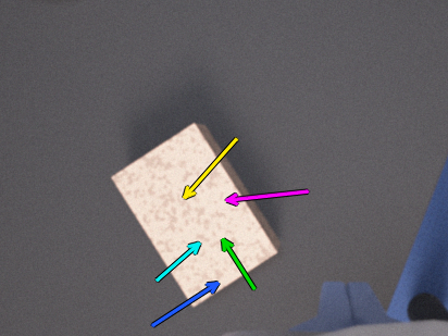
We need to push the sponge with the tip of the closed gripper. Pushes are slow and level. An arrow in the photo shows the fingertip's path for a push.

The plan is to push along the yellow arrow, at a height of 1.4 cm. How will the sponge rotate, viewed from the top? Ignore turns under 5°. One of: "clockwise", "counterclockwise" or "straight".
counterclockwise
